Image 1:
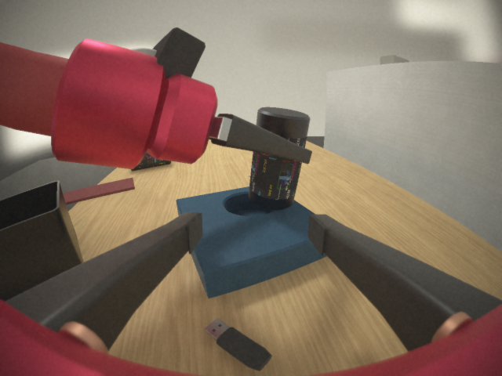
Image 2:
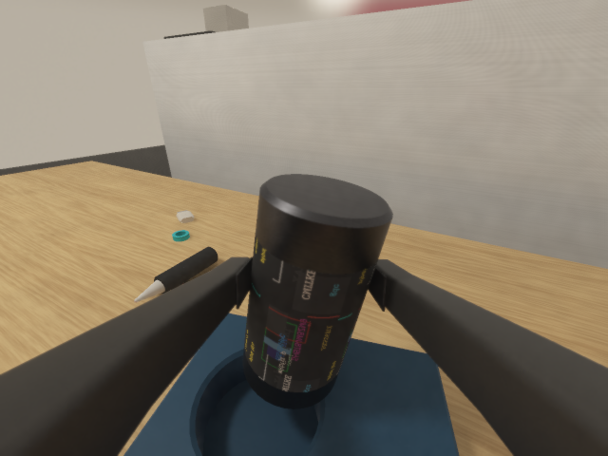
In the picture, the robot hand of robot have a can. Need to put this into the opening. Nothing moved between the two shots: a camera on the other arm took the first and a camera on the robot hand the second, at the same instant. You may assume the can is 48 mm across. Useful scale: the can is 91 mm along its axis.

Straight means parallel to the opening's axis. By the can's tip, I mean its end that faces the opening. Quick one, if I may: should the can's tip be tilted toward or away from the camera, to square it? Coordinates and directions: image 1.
Toward

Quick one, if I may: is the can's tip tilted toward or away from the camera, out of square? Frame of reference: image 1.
Away

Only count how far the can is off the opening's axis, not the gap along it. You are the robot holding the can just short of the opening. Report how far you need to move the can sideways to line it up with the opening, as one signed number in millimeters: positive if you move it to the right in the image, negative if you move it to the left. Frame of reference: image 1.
-21 mm

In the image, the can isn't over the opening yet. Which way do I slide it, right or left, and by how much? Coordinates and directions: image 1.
Left, 21 mm
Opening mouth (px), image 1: (250, 202)
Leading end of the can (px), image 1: (270, 198)
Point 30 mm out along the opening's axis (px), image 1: (250, 175)
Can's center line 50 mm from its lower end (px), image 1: (278, 153)
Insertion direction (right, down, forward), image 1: [0.01, 0.93, 0.38]
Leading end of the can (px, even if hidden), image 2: (290, 361)
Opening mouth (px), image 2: (259, 399)
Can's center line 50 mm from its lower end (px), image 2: (307, 283)
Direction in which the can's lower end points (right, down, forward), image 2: [-0.17, 0.89, 0.43]
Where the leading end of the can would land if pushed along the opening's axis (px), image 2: (290, 367)
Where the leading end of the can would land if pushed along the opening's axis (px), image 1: (270, 202)

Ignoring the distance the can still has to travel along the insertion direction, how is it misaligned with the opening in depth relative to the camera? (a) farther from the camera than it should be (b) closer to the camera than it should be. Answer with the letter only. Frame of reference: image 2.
a
